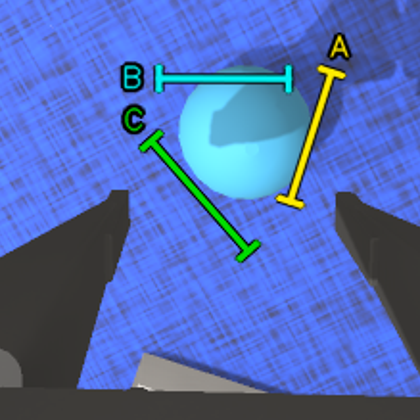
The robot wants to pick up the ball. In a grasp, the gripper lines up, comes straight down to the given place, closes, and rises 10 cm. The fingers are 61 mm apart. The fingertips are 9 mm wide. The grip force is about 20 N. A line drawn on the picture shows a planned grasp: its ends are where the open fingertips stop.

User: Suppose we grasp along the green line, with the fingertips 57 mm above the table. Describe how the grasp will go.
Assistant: The fingers miss it, and close on air.
